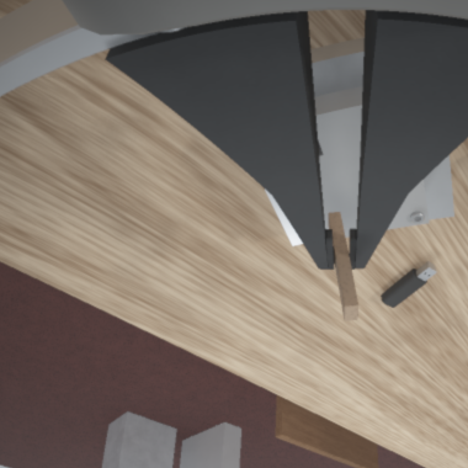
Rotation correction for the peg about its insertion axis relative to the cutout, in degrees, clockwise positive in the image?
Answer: -13.8
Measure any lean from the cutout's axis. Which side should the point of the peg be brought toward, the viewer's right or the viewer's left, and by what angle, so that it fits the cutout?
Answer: The viewer's right, 6.0°
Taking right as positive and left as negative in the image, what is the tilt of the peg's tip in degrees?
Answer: -6.0°
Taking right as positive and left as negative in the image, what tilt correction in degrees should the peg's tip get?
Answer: 6.0°
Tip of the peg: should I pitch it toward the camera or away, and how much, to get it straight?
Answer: Away, 5.5°
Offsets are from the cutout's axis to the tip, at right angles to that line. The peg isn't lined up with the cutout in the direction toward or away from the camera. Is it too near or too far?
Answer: Too far
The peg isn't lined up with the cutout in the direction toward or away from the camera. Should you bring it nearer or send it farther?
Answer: Nearer
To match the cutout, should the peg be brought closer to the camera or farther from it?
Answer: Closer
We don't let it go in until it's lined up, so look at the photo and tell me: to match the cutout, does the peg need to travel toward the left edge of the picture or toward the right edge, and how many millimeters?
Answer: Toward the left edge, 8 mm
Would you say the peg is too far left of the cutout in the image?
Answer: No
